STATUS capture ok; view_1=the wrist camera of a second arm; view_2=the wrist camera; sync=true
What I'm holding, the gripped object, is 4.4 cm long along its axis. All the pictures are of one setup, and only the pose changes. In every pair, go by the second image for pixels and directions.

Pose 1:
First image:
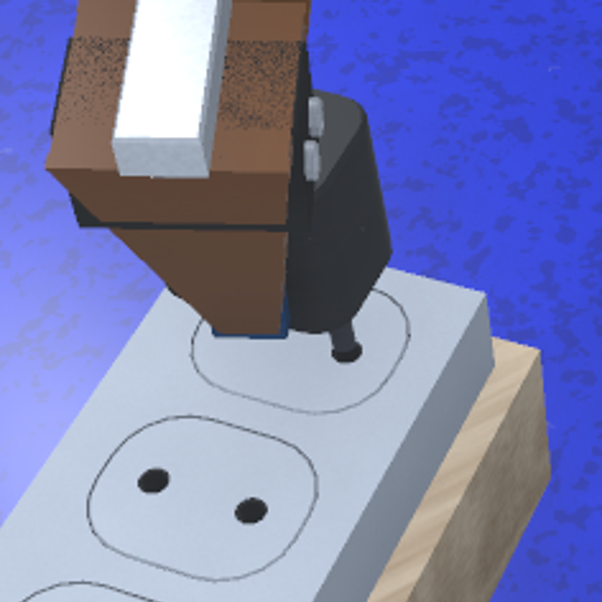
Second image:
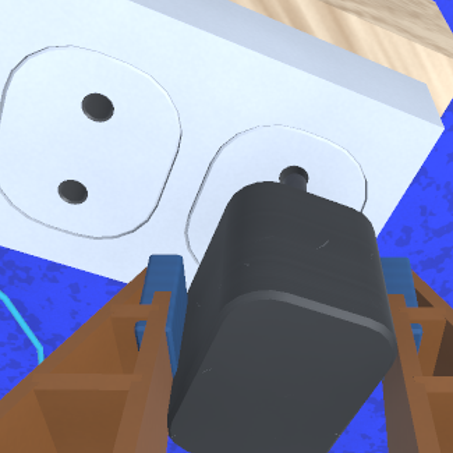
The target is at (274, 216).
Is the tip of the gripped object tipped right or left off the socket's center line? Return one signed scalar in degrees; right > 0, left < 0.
0
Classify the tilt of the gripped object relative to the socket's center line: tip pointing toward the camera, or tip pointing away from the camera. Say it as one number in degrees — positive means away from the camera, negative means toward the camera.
0
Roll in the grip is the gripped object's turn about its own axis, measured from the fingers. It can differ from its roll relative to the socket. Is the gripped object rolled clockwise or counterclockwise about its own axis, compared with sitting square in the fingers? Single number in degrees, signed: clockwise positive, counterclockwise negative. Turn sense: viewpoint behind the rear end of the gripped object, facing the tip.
22
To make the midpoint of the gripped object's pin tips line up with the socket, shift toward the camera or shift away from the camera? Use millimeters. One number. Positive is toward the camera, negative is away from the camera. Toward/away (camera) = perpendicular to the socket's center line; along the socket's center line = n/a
-0.2

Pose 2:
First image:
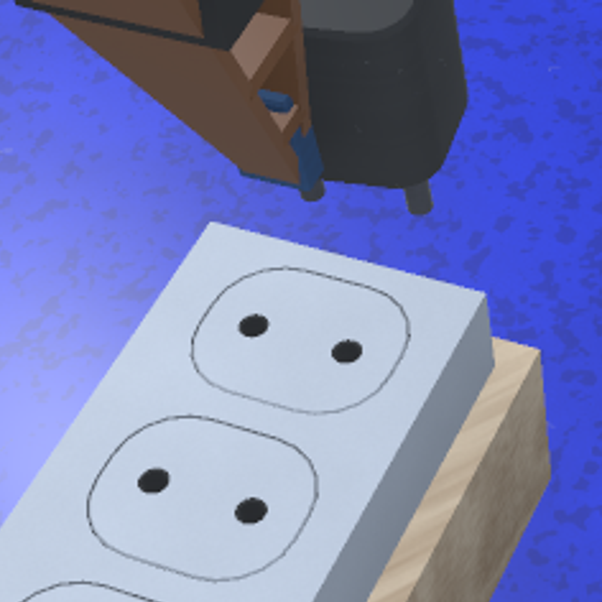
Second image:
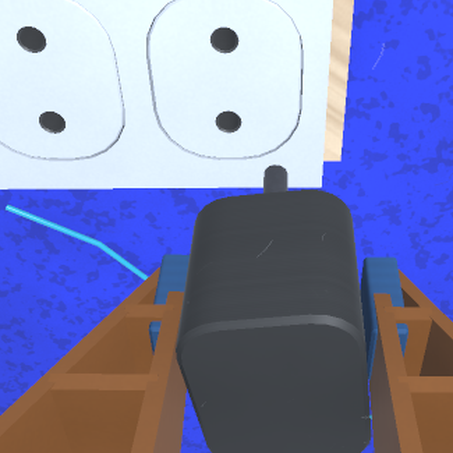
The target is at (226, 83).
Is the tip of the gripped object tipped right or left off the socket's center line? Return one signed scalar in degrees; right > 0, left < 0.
2
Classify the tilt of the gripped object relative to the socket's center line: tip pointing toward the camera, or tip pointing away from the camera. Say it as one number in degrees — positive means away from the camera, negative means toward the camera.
1
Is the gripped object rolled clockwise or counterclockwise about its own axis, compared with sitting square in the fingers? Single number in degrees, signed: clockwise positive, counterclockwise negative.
-7
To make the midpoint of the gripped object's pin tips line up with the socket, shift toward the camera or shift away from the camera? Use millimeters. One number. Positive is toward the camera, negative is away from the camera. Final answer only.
12.6
